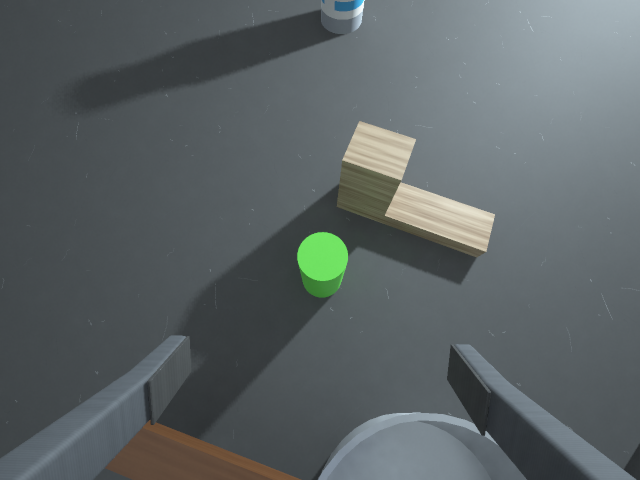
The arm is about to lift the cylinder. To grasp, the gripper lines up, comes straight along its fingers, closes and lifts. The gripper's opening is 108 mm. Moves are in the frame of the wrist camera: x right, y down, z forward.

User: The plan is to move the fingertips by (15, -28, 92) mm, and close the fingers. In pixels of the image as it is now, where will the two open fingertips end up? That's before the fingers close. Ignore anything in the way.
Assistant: (264, 267) and (417, 272)

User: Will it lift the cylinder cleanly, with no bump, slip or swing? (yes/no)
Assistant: yes

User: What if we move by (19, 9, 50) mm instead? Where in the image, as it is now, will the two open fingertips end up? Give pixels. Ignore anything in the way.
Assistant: (259, 338) and (446, 344)

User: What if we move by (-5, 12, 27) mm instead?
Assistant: (203, 359) and (417, 365)
